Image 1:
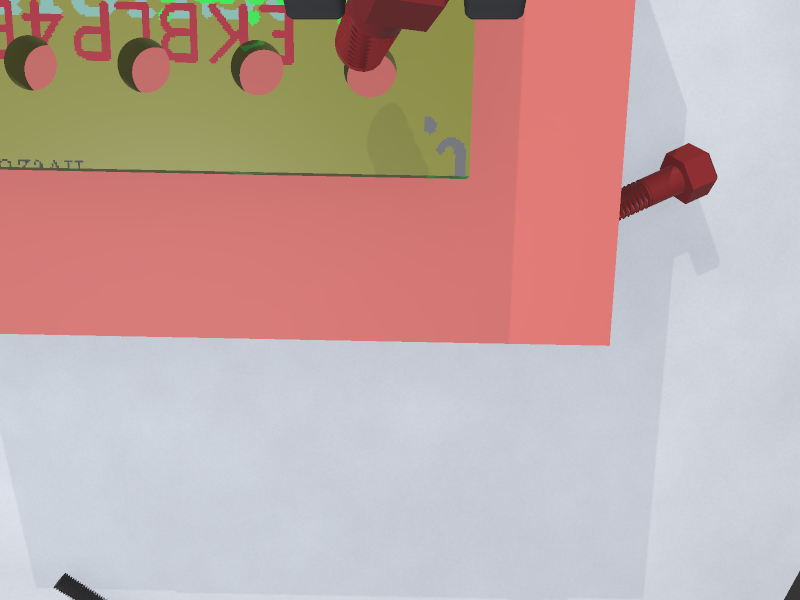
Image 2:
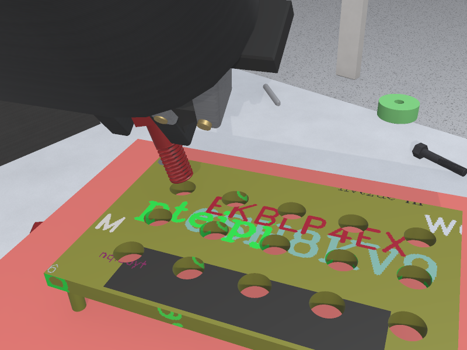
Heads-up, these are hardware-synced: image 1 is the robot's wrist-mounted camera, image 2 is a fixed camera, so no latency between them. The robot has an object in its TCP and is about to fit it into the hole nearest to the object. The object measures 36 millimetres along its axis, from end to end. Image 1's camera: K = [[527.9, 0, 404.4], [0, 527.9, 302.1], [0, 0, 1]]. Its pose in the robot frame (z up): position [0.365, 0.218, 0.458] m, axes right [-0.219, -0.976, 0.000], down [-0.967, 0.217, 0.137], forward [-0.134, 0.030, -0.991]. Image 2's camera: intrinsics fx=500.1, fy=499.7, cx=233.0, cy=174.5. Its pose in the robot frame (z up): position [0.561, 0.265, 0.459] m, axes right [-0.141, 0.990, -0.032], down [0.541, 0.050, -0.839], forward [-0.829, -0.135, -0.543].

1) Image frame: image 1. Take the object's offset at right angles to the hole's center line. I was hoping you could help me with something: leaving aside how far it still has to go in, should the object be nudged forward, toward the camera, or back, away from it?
forward

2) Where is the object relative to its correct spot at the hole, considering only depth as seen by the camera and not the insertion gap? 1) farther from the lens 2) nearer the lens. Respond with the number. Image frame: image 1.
1
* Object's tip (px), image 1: [359, 45]
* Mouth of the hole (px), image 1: [370, 70]
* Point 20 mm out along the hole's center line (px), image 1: [362, 34]
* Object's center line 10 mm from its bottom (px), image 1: [370, 23]
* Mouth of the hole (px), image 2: [182, 187]
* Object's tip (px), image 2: [182, 177]
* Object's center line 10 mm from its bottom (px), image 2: [172, 155]
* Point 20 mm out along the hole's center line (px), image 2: [178, 145]
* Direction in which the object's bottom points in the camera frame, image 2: [0.30, 0.83, 0.48]
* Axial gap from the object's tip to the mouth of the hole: 7.0 mm
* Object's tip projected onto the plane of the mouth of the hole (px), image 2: [183, 191]
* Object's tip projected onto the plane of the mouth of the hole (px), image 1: [362, 57]
